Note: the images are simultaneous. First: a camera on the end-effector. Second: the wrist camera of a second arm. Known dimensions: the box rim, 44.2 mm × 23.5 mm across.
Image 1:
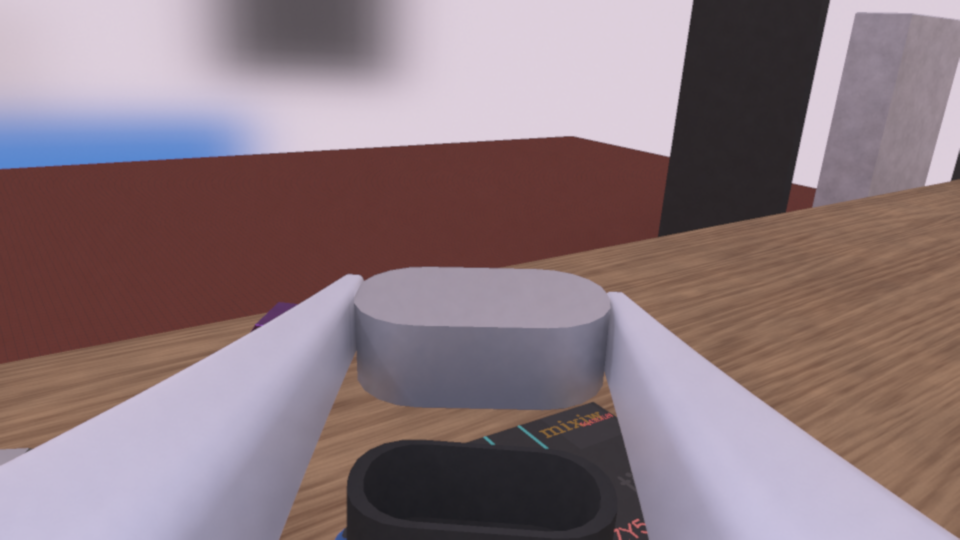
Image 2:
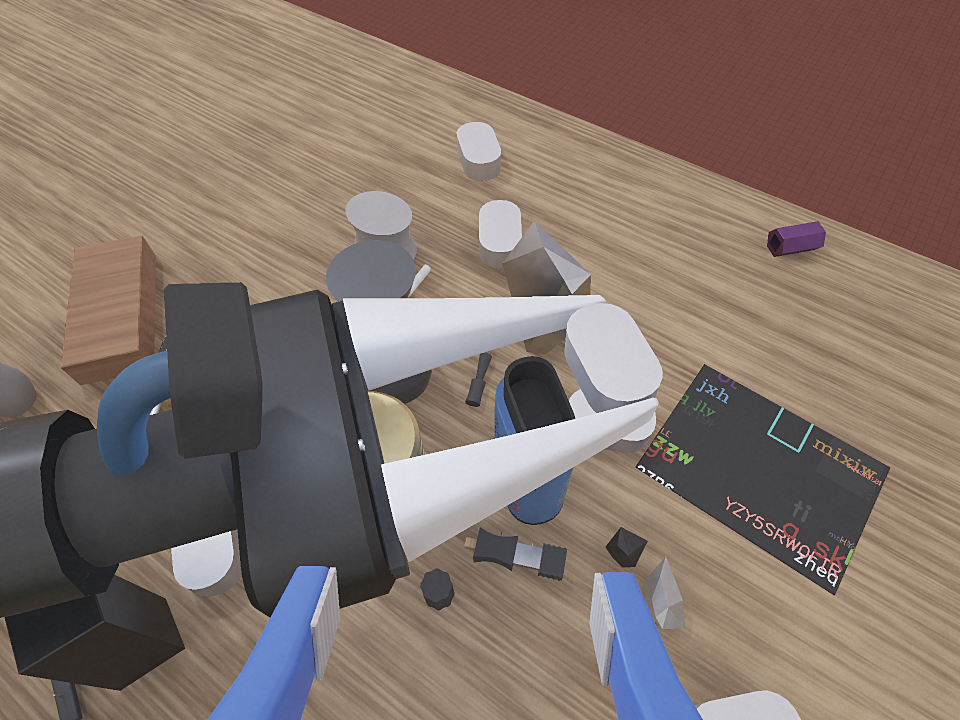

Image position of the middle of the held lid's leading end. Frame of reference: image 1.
(480, 370)
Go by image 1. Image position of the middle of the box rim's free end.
(481, 484)
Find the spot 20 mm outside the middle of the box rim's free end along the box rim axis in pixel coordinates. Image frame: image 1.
(489, 375)
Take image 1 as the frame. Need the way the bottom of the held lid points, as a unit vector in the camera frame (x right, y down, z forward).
[-0.02, 0.94, 0.35]
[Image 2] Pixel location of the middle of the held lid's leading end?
(608, 371)
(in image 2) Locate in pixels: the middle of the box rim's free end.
(539, 398)
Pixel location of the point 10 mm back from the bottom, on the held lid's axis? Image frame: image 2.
(611, 359)
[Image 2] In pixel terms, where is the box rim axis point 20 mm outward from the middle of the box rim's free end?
(542, 374)
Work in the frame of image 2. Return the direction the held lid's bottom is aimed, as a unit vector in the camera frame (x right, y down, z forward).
[0.05, 0.56, 0.83]
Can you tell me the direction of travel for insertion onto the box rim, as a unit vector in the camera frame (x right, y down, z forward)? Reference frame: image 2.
[0.01, 0.54, 0.84]
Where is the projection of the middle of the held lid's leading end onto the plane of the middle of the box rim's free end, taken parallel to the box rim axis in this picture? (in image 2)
(606, 376)
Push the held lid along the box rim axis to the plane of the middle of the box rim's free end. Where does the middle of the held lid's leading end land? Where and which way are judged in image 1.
(478, 387)
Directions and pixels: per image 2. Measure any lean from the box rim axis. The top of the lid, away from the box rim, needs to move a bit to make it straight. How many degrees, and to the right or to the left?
3° to the right
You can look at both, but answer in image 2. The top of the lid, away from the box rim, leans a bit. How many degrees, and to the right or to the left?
3° to the left
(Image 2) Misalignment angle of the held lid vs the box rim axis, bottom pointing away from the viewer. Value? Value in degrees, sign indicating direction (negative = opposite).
-1
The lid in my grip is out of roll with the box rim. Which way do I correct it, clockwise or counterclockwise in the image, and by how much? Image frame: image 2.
Clockwise, by 2°.
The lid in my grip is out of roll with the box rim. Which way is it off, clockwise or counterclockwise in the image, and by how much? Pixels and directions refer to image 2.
Counterclockwise, by 2°.
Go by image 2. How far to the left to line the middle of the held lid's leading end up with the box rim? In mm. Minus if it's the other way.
26.5
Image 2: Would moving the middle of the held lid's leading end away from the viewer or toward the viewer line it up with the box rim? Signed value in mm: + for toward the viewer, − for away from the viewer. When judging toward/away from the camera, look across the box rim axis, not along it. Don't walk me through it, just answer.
18.6
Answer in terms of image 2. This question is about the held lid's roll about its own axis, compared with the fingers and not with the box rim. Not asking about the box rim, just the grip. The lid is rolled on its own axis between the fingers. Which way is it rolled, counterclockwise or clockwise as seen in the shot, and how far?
Counterclockwise, 2°
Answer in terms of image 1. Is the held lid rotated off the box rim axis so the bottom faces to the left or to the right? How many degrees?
2° right
